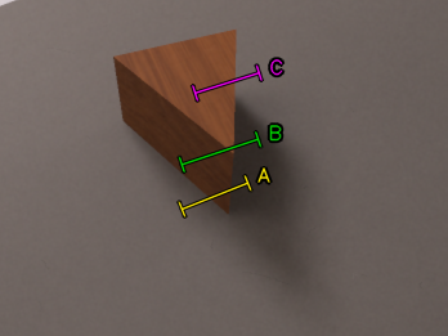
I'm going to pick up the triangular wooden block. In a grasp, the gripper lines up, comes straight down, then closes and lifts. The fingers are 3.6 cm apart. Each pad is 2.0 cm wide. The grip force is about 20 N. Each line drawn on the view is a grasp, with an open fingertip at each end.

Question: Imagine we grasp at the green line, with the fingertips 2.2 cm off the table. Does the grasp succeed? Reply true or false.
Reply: true
